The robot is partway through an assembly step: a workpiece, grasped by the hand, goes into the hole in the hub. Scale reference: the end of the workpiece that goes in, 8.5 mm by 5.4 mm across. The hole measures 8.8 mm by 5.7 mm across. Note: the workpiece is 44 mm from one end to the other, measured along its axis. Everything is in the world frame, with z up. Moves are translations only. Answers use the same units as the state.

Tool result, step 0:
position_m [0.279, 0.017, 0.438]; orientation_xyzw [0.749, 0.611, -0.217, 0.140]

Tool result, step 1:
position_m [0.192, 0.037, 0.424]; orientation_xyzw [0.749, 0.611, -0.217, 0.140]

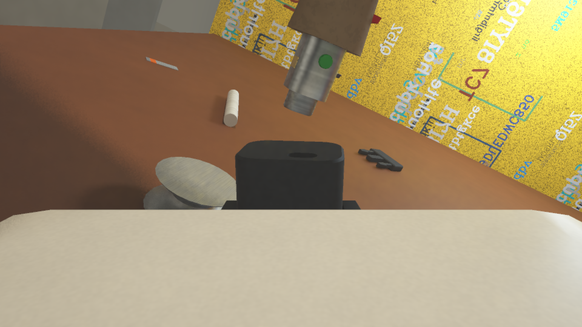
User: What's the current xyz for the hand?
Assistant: [0.192, 0.037, 0.424]
